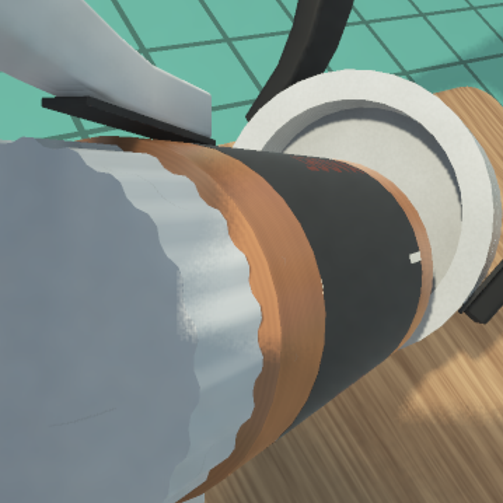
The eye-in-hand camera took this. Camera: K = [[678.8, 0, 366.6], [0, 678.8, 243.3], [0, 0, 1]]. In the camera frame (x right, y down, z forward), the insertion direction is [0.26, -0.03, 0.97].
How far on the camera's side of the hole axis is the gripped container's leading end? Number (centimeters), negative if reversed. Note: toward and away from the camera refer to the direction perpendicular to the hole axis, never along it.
-0.1
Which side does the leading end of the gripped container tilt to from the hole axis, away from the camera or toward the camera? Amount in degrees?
toward, 5°
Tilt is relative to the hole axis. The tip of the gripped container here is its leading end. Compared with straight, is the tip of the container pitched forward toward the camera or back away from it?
The tip is pitched forward toward the camera.
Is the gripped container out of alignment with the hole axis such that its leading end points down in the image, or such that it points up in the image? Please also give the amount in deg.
up, 2°
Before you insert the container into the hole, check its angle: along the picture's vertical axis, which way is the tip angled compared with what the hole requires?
Up
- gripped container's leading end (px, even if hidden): (333, 265)
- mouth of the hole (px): (347, 214)
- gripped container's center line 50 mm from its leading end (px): (203, 300)
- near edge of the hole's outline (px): (462, 204)
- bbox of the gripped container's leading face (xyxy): [248, 169, 426, 359]
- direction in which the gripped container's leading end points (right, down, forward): [0.34, -0.07, 0.94]
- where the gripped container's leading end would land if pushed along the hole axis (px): (347, 262)
